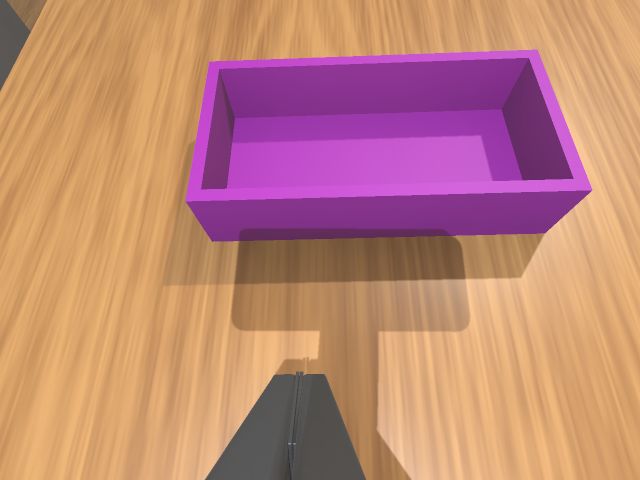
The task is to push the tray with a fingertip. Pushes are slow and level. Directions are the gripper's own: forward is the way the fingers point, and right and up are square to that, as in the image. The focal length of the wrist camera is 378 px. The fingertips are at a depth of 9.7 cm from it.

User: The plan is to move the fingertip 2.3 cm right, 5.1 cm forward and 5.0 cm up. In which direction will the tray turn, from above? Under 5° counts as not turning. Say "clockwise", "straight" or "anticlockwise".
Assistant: straight
